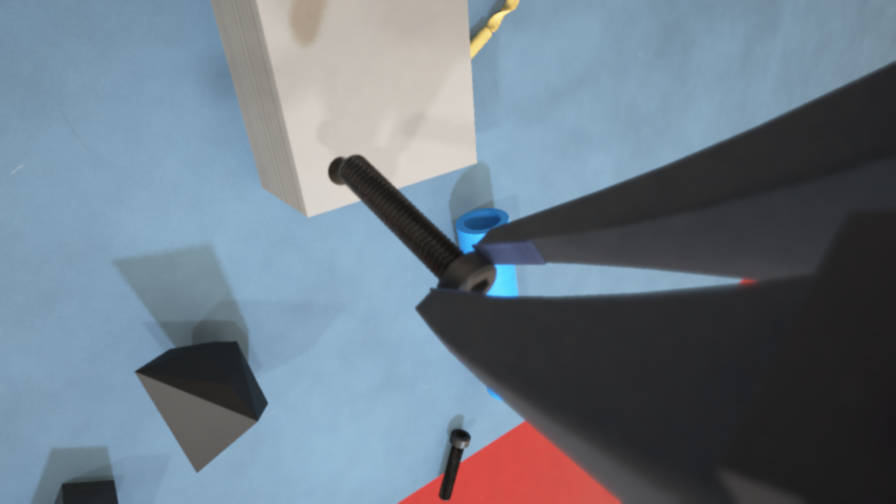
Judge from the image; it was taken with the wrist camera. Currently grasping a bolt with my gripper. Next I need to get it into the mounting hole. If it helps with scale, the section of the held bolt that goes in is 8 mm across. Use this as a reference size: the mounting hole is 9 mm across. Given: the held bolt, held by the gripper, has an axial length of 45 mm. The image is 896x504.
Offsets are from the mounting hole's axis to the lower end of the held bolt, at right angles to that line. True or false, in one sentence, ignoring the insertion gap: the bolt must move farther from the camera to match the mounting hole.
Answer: True, it must move farther from the camera.
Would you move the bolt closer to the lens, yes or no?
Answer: No
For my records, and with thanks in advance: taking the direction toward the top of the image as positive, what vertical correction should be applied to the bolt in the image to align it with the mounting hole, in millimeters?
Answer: -2 mm
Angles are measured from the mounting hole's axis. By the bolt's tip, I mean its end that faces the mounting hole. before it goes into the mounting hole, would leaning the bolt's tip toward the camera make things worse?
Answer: yes
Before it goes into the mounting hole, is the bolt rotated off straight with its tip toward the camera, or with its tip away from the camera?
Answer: It's rotated with its tip toward the camera.
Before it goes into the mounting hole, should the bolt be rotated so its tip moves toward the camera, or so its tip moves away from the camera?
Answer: It should be rotated so its tip moves away from the camera.
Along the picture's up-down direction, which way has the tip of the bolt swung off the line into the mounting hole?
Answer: Upward
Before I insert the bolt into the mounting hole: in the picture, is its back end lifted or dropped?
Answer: Dropped
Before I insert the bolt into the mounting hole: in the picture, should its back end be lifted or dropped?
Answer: Lifted
